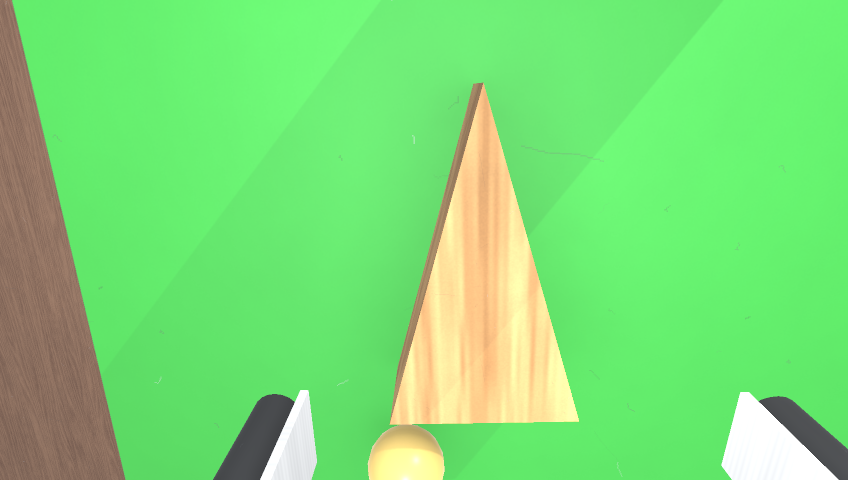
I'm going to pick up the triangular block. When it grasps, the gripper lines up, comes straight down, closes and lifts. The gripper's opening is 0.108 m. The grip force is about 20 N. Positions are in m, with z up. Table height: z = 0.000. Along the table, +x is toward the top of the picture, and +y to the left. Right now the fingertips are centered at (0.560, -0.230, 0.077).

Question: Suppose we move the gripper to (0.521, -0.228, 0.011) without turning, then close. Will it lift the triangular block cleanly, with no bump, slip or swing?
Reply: Yes

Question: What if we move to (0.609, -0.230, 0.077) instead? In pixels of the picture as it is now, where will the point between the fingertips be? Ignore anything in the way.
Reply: (533, 253)

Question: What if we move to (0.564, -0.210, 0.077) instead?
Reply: (440, 414)
